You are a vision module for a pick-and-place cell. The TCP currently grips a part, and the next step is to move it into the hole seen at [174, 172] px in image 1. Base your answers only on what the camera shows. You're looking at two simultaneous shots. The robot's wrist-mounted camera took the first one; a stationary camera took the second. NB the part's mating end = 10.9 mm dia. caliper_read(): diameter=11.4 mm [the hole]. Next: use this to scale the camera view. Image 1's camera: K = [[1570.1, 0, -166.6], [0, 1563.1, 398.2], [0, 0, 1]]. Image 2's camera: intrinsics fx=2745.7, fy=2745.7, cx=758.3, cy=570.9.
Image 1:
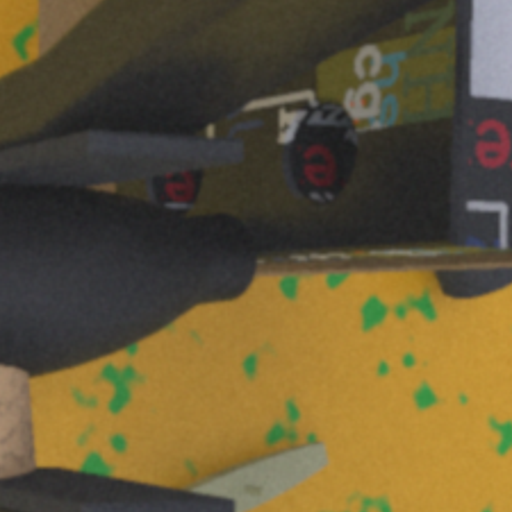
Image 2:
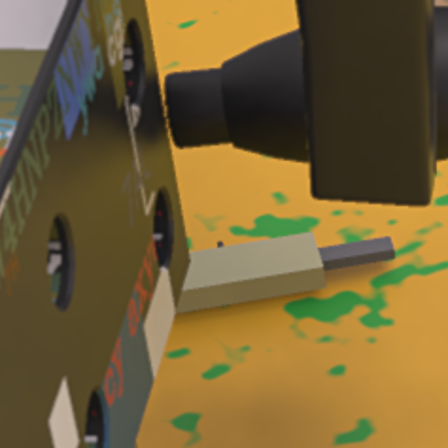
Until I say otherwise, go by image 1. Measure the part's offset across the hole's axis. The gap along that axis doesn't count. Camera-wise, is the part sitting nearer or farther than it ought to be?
nearer

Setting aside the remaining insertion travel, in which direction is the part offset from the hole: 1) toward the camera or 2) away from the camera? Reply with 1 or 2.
1

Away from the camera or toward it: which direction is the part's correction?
Away from the camera.

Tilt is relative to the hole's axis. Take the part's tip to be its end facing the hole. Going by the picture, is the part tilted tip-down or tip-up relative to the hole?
tip-up

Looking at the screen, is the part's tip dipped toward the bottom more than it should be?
No

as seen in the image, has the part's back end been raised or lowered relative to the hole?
it's been lowered.

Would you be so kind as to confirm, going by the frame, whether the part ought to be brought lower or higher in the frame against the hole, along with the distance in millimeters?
Higher, 10.3 mm

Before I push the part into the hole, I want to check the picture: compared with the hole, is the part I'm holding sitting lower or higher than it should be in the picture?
lower

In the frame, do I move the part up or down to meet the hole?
up

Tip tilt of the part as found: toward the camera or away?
As found, the tip is tilted 4° away from the camera.

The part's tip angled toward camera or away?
away

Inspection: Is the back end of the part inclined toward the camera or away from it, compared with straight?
The back end is inclined 4° toward the camera.
